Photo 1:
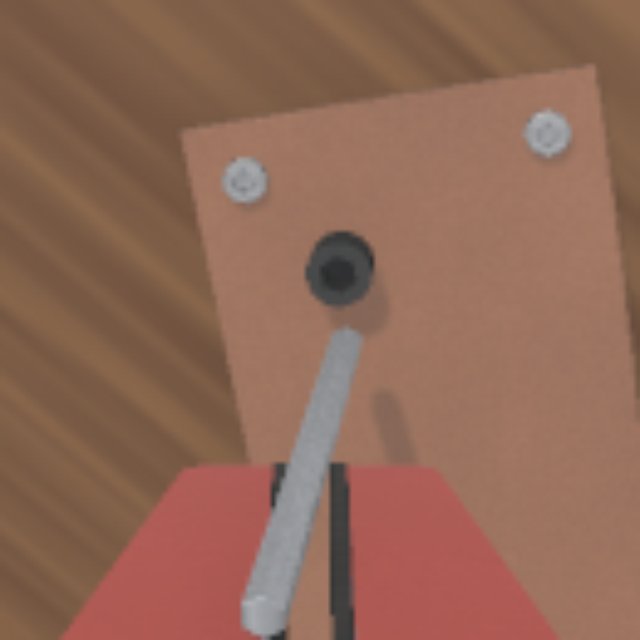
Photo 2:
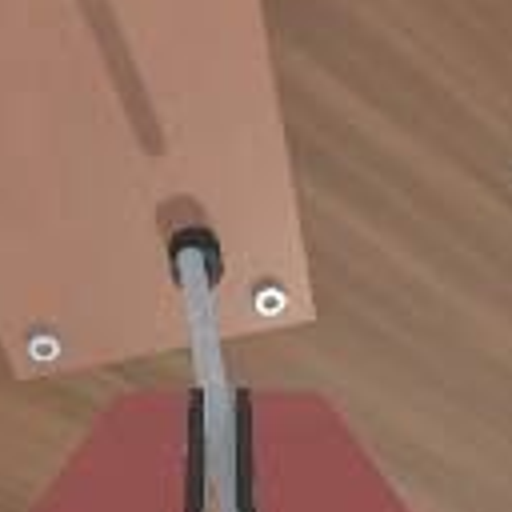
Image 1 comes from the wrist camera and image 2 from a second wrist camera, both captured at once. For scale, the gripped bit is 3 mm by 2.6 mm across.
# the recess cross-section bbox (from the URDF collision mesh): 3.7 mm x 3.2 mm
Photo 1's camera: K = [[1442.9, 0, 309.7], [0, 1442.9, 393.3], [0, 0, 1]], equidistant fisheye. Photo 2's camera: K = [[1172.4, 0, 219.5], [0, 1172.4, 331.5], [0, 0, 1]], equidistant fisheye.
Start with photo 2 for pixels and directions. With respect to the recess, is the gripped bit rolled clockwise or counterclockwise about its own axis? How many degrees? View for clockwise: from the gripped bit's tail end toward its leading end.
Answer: Can't tell exactly from this view: somewhere between 40° clockwise and 3° clockwise. A closer look or another angle would help.

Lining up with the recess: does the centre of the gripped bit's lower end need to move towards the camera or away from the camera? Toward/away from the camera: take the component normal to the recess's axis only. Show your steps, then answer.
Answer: Photo 2: leading end at (189, 257), recess at (197, 270)
Photo 1: leading end at (346, 341), recess at (338, 275)
Let g be the gap along the axis, d the offset away from photo 2's camera, and s the offset to the right in photo 2
s ≈ -0.6 mm
In photo 2 it looks -1.6 mm out along the axis: 0.6 g + 0.8 d = -1.6
In photo 1 it looks 5.6 mm out along the axis: 0.28 g - 0.89 d + 0.35 s = 5.6
Solving: g = 4.3 mm, d = -5.2 mm
So: Away
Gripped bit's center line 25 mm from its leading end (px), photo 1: (315, 445)
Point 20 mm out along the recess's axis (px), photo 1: (318, 342)
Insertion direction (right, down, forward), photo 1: [0.10, -0.35, 0.93]
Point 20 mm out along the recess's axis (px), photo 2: (213, 385)
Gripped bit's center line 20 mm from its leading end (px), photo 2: (210, 376)
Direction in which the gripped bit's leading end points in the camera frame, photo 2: [-0.12, -0.63, 0.77]
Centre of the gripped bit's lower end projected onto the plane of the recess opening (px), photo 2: (186, 235)
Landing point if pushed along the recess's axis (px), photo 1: (350, 327)
